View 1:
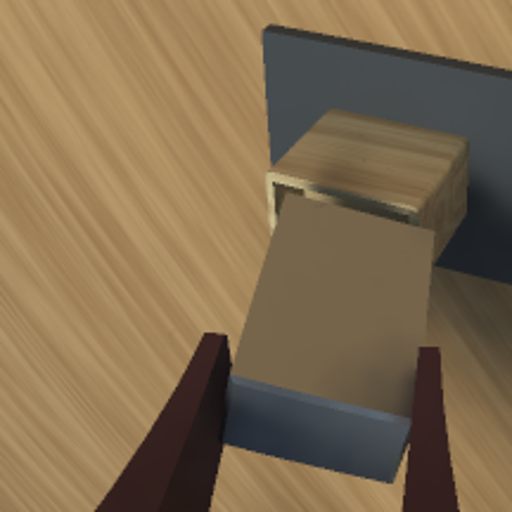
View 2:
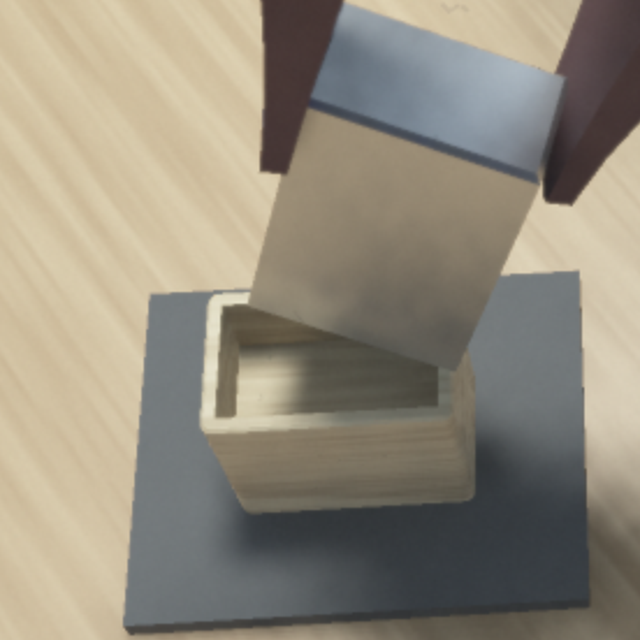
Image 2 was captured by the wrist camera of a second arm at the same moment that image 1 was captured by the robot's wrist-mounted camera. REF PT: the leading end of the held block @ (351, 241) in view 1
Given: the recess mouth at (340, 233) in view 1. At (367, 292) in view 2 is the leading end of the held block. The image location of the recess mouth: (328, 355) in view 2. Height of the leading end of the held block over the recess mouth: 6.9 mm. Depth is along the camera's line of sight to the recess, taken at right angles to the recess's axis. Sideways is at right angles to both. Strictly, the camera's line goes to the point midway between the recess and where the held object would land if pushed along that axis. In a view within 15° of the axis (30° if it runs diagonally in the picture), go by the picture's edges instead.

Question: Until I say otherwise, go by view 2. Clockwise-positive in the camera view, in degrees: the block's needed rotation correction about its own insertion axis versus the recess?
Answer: -14.6°
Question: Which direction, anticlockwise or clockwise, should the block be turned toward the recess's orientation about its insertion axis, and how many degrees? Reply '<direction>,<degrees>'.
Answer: anticlockwise,14.6
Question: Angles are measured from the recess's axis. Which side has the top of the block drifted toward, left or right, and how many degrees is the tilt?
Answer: Right, 17.3°
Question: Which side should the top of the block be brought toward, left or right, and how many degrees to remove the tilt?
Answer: Left, 17.3°
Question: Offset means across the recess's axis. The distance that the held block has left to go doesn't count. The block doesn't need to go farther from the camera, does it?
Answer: No, it doesn't.
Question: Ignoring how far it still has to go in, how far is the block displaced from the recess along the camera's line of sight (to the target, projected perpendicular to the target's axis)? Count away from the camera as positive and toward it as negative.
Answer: +2.6 mm
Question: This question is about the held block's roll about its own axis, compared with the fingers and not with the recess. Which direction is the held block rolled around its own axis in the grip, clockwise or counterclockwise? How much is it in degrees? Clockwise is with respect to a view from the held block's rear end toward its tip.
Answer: Clockwise, 14.6°
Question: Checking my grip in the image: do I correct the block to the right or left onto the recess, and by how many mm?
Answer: Left, 6.8 mm
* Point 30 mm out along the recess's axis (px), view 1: (259, 337)
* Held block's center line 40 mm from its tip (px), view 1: (317, 412)
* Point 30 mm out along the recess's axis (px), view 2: (282, 233)
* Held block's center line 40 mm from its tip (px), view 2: (432, 111)
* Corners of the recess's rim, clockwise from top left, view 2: (221, 304), (439, 293), (438, 406), (214, 418)
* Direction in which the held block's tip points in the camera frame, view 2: [-0.31, 0.49, 0.81]
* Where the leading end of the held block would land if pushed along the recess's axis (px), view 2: (375, 318)
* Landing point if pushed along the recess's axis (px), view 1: (368, 219)
